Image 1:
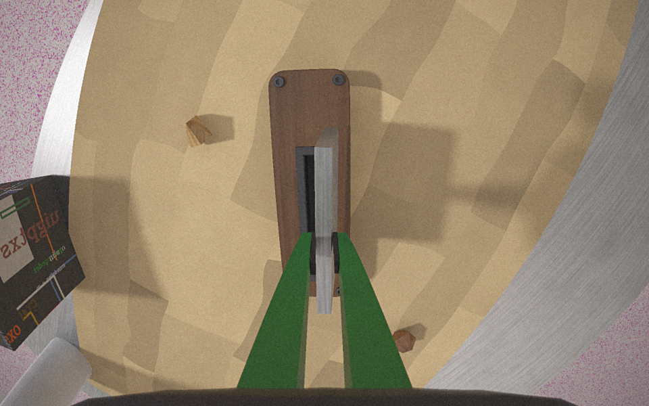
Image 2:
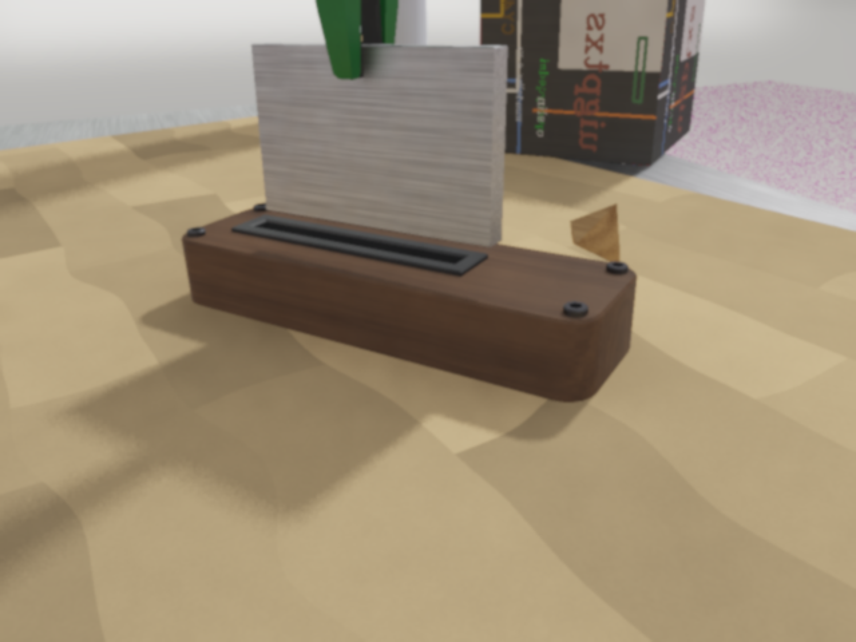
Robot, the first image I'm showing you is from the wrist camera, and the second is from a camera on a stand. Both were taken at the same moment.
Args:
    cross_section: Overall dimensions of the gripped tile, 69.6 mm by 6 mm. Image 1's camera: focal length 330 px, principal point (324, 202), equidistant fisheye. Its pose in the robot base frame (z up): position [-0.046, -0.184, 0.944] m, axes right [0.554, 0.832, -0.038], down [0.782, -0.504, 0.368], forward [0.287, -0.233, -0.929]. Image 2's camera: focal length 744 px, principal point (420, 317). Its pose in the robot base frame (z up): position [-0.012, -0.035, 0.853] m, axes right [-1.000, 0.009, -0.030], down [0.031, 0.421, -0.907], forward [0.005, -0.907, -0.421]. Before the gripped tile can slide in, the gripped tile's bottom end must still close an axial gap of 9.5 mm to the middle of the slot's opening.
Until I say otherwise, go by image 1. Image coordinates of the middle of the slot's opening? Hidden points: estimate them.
(313, 220)

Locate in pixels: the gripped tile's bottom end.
(331, 198)

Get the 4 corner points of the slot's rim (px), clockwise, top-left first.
(304, 155), (316, 155), (321, 275), (310, 275)

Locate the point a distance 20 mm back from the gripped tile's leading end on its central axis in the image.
(328, 215)

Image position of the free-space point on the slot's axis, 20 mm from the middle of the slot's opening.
(310, 237)

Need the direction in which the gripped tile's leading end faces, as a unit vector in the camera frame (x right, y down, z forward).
[0.09, -0.38, 0.92]

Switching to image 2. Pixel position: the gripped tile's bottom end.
(374, 224)

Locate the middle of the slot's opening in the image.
(351, 239)

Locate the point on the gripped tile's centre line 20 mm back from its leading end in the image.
(371, 144)

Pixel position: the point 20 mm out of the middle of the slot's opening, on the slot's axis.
(346, 168)

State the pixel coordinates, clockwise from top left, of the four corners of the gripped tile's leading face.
(266, 210), (281, 205), (501, 241), (489, 247)

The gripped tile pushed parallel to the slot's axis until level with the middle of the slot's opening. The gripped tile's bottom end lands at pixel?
(376, 259)

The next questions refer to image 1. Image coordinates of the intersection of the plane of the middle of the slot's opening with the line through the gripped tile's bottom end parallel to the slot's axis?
(331, 192)

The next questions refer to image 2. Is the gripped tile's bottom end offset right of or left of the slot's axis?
right

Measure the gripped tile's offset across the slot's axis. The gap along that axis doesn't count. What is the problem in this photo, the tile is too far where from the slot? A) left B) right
B

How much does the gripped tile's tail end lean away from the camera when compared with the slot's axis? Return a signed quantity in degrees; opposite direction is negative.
+3

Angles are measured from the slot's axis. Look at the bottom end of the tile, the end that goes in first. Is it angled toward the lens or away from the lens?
toward

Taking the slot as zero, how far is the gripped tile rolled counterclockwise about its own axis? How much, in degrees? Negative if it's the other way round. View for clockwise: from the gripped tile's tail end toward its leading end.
-1

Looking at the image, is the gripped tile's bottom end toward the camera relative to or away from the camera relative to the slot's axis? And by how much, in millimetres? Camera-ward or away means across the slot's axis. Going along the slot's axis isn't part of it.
17.5 mm toward

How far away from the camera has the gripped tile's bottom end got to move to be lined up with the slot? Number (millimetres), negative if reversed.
+17.5

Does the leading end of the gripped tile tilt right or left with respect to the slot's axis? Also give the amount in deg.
1 degree left

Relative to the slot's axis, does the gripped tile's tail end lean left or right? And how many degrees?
1 degree right
